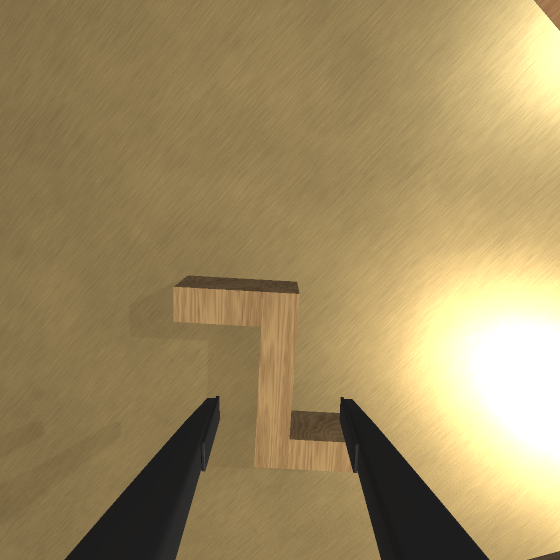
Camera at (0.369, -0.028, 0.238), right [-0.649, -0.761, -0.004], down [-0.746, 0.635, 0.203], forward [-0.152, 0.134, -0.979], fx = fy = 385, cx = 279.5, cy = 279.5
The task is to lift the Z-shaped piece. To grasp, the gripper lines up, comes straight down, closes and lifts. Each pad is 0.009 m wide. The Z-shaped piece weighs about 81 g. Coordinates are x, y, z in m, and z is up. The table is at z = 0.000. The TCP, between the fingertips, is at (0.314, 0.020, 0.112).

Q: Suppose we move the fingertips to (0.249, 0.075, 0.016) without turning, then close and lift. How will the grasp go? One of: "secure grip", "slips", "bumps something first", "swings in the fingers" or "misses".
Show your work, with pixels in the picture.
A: Open fingertips: (248, 450) and (314, 450)
Their height above the table: 0.016 m
Way in: a finger hits the Z-shaped piece at (318, 470).
Answer: bumps something first

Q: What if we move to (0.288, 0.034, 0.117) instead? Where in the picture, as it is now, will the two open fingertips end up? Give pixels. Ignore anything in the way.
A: (237, 488) and (356, 489)

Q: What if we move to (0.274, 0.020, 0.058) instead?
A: (288, 406) and (372, 407)

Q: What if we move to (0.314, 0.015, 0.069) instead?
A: (243, 351) and (335, 352)

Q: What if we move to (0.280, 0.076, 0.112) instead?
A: (171, 552) and (281, 553)

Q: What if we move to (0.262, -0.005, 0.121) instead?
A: (368, 480) and (492, 482)

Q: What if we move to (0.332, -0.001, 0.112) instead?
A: (228, 334) and (353, 336)

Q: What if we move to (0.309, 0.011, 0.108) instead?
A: (249, 397) and (367, 398)

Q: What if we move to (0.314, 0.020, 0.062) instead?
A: (236, 353) and (324, 353)
